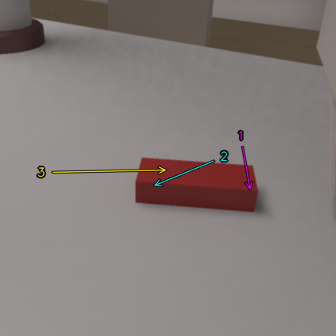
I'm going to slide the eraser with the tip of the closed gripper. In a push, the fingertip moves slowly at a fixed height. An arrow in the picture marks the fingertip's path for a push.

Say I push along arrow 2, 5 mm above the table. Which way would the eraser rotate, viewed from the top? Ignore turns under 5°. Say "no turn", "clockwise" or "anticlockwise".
anticlockwise
